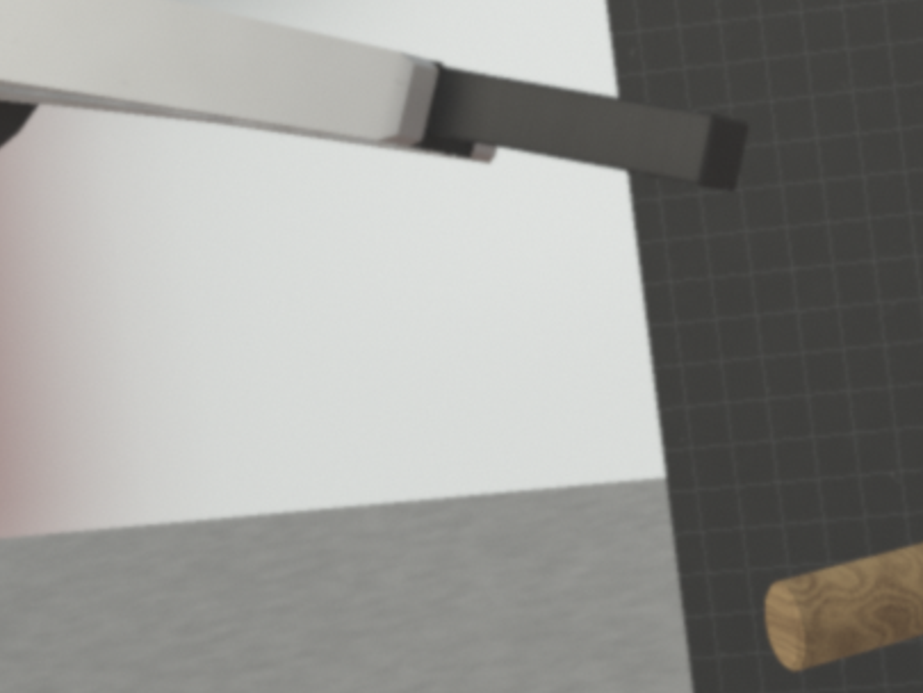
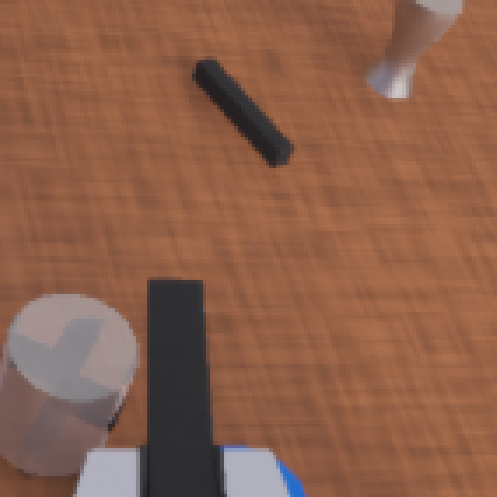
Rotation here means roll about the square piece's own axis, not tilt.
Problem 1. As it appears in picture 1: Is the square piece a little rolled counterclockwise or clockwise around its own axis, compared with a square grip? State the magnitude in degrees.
Counterclockwise, 1.3°
